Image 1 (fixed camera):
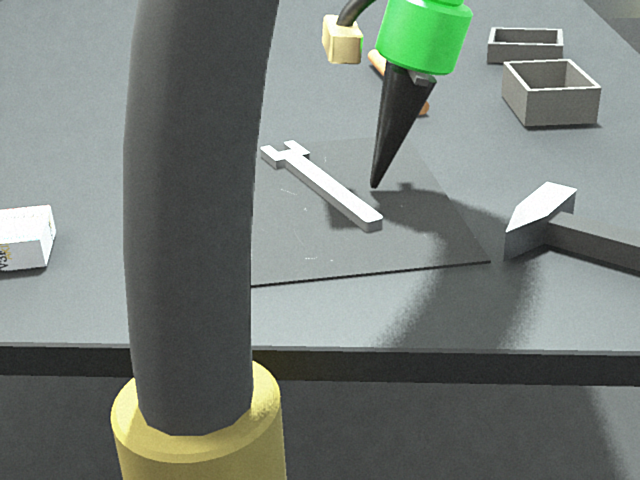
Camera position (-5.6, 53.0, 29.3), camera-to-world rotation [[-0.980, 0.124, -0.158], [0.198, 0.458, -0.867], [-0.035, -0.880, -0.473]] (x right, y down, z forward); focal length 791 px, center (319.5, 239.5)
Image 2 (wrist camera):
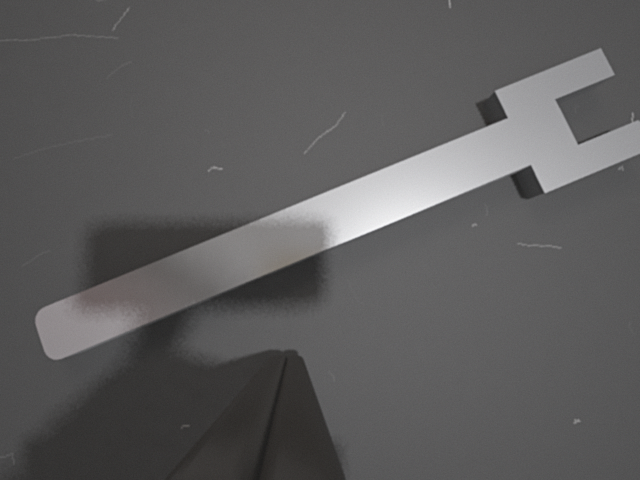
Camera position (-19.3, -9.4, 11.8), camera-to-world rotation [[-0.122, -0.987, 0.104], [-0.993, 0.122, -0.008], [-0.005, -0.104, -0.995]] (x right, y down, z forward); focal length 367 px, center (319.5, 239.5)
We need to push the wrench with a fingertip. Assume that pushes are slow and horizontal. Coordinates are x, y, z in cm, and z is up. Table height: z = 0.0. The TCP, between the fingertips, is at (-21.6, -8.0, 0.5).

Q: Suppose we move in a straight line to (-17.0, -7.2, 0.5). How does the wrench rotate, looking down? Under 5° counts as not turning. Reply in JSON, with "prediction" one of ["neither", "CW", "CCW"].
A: {"prediction": "CW"}
